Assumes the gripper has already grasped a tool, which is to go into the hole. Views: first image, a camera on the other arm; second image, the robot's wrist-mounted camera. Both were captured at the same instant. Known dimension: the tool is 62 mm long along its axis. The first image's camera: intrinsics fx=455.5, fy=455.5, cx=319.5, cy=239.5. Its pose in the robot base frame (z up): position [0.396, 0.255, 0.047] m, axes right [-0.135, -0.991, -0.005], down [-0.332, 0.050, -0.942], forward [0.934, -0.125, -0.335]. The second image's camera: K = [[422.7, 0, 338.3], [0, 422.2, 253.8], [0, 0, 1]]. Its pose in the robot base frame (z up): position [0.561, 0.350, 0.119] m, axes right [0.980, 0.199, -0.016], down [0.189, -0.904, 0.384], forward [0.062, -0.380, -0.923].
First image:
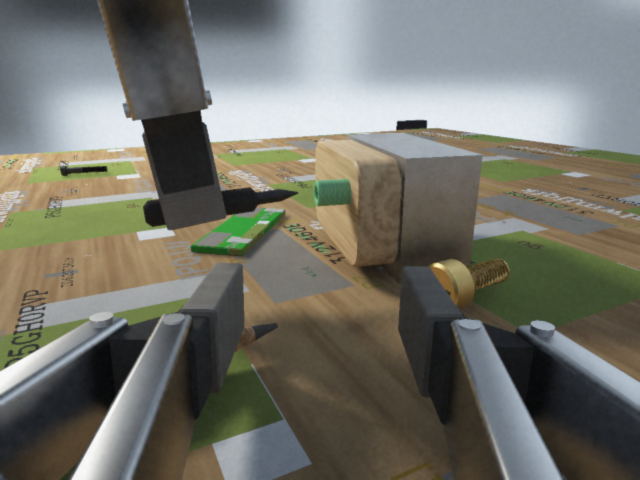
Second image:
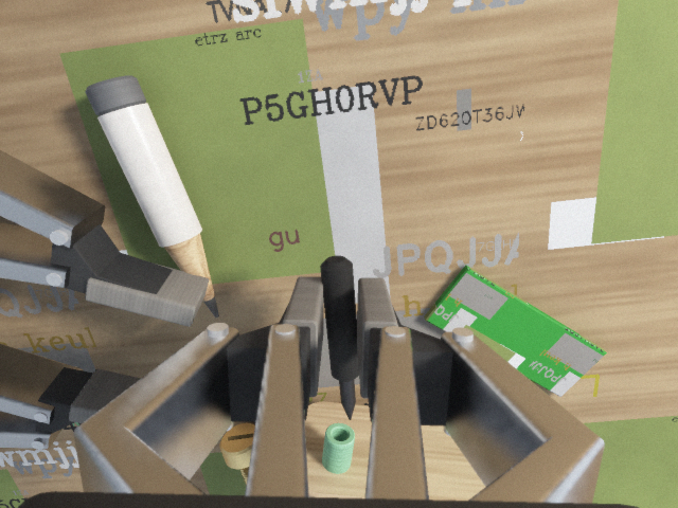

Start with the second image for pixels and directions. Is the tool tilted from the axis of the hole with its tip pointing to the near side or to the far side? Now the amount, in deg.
1 degree to the near side
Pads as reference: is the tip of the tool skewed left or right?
Right
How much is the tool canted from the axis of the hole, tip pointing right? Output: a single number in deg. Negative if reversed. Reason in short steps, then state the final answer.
Tip at [350, 419]
50 mm back along its center line: [338, 294]
If it were straight, that would be at [368, 297]
The difference has a component of 29.8 px left
At about 3.17 px/mm, that's 29.8 / 3.17 = 9.4 mm
Its rear end leans asin(9.4 / 50) = 11° that way, so its tip points right
So: 11
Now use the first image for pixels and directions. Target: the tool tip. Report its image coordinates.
[298, 192]
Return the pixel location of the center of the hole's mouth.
[316, 193]
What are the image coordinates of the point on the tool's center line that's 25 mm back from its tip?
[240, 200]
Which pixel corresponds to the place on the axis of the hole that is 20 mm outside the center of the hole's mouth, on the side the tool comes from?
[268, 196]
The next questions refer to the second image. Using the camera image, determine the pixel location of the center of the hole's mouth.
[340, 433]
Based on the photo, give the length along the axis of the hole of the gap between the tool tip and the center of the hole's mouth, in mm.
7.3
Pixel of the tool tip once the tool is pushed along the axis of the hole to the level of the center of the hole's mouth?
[347, 434]
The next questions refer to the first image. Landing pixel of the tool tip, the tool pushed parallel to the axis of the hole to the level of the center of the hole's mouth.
[314, 191]
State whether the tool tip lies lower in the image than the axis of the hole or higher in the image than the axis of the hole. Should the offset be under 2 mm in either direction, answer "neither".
neither
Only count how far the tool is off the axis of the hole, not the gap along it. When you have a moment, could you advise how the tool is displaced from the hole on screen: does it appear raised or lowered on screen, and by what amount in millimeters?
Raised, 0.8 mm
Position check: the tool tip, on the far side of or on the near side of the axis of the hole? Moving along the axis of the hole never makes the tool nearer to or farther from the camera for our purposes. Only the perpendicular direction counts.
Far side
